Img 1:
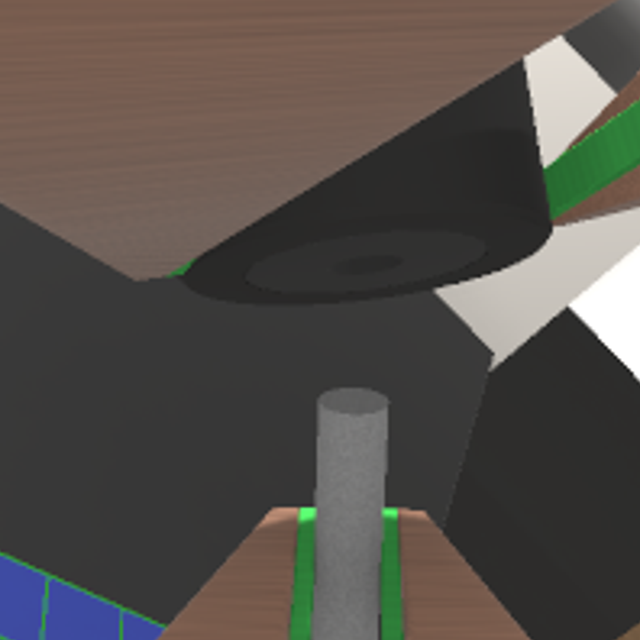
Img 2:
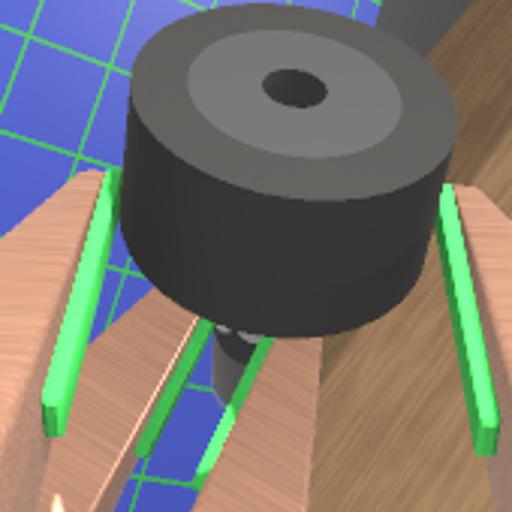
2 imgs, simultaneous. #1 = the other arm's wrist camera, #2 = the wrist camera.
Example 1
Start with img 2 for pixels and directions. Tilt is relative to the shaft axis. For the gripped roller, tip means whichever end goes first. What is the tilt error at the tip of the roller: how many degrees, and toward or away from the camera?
30° toward the camera

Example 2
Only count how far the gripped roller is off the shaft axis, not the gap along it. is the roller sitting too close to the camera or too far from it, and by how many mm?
too close to the camera, 2 mm

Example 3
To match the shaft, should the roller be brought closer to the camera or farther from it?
Farther

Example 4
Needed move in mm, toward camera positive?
-2 mm
